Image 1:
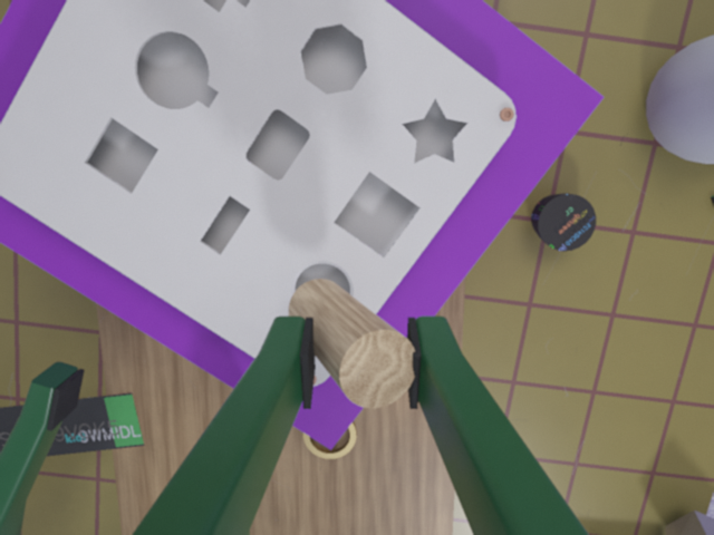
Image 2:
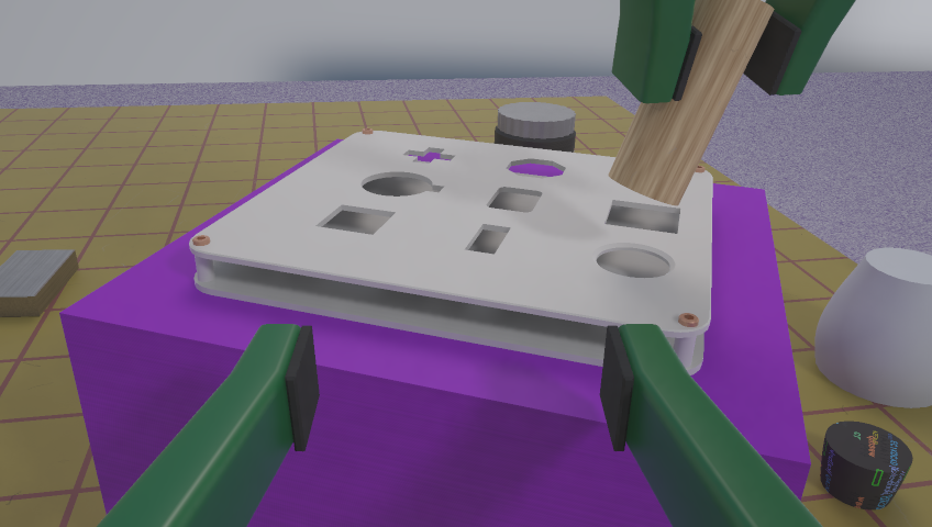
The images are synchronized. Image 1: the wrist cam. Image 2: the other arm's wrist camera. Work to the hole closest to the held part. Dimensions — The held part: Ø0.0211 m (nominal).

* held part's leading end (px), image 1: (318, 308)
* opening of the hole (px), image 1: (322, 291)
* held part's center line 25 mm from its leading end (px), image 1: (341, 331)
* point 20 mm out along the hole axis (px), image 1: (318, 306)
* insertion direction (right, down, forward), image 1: [0.00, -0.23, 0.97]
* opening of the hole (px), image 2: (633, 259)
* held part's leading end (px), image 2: (643, 189)
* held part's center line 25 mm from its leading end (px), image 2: (682, 105)
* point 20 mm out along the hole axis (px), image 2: (642, 195)
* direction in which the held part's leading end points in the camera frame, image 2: [-0.36, 0.88, 0.30]
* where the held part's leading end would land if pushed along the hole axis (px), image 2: (633, 259)
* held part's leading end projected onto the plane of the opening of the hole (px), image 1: (322, 291)

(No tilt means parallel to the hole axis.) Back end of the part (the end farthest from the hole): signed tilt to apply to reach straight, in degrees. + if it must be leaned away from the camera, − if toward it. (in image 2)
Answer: -12°

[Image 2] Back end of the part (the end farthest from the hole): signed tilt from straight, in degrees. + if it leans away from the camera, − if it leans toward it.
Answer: 12°

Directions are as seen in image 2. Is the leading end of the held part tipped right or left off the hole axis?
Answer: left

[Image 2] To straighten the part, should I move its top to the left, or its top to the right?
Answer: Top to the left
